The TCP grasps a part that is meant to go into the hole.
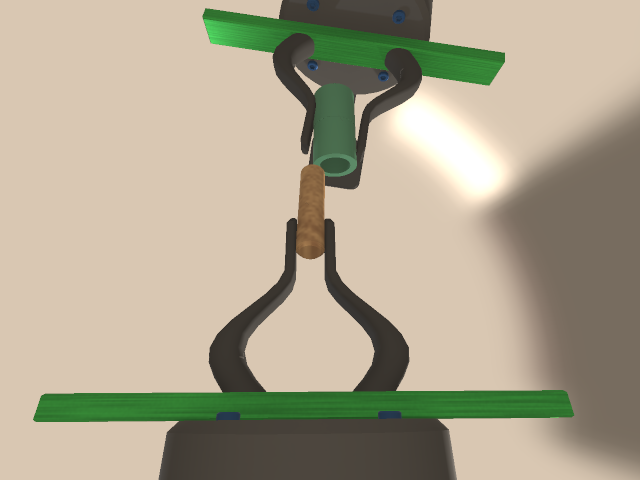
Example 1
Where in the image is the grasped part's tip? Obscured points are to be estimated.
(312, 172)
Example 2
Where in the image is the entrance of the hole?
(334, 165)
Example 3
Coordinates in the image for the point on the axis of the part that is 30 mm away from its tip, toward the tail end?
(310, 233)
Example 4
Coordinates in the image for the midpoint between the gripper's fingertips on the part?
(310, 223)
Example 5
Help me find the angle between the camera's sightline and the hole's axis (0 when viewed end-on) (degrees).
59°
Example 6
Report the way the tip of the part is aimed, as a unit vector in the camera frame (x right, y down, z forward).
[0.01, -0.77, 0.63]
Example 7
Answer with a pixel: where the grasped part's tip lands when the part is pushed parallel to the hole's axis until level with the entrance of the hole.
(312, 164)
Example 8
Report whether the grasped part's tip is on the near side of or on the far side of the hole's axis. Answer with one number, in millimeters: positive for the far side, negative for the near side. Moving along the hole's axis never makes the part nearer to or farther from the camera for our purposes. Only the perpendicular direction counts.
-1.0
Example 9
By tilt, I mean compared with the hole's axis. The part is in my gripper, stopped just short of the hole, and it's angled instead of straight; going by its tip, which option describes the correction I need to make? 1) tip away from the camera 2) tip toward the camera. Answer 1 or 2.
2
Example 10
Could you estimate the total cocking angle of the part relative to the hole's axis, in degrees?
20°
